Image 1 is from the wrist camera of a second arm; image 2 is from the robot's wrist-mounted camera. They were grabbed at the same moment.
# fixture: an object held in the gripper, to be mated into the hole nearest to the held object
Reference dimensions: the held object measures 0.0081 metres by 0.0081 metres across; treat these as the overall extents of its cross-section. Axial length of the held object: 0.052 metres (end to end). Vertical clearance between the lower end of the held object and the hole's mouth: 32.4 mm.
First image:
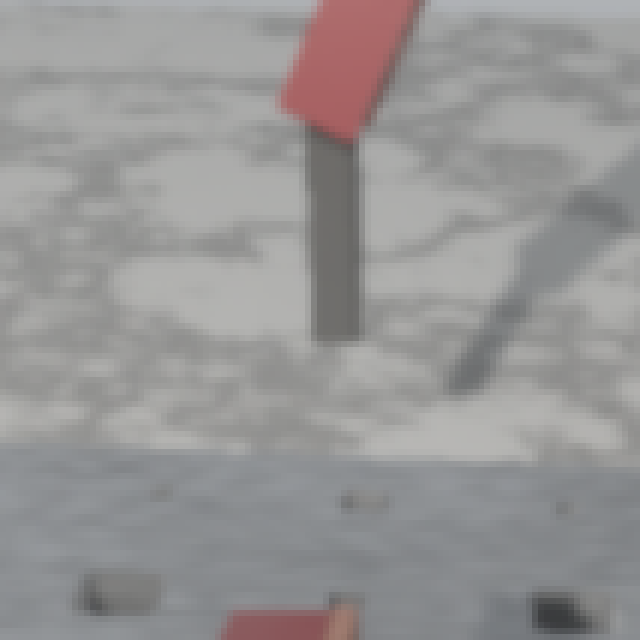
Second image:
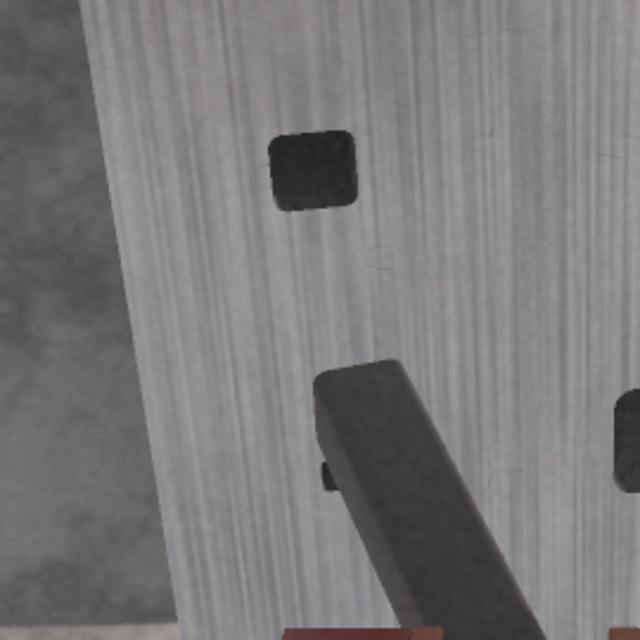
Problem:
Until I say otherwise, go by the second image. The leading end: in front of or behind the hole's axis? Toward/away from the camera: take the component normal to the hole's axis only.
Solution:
behind

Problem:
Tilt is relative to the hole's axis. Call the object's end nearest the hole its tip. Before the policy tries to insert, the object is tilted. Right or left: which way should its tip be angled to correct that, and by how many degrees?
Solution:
Right, 10 degrees

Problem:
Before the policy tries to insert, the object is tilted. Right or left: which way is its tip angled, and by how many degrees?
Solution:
Left, 10 degrees

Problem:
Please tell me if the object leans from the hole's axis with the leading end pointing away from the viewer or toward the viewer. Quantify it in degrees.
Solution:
1° toward

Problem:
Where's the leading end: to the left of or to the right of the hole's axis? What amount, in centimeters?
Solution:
0.04 cm right

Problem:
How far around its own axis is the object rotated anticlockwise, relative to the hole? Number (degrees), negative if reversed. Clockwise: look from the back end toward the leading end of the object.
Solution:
-1
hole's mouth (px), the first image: (364, 501)
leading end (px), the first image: (337, 332)
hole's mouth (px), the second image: (313, 171)
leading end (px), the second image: (360, 403)
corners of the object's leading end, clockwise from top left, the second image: (311, 373), (404, 356), (406, 433), (317, 450)
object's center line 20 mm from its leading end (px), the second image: (427, 543)
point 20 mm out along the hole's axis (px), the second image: (333, 282)
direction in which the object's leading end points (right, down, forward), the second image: [-0.31, -0.61, 0.73]
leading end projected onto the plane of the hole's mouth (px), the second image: (325, 212)
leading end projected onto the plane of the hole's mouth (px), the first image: (338, 502)
